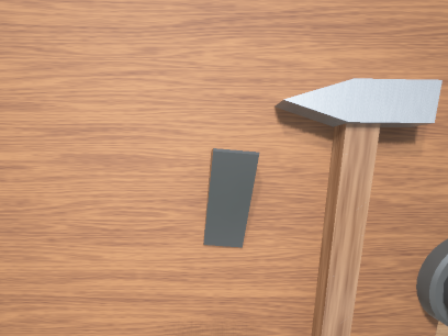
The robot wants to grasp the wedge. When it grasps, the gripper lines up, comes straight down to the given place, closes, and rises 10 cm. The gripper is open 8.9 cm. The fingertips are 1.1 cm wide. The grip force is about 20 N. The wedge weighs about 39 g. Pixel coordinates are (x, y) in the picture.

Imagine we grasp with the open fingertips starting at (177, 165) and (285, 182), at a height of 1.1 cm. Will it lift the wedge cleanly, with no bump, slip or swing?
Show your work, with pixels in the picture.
Way in: clear.
The fingers overlap it by 1.4 cm from their tips.
Width at the pads: 3.4 cm
Once gripped, the pads press on it head-on.
Weight: about 39 g
Center of mass: (229, 188), 1.2 cm horizontally from the middle of where it's gripped
The pads can hold that.
Answer: Yes
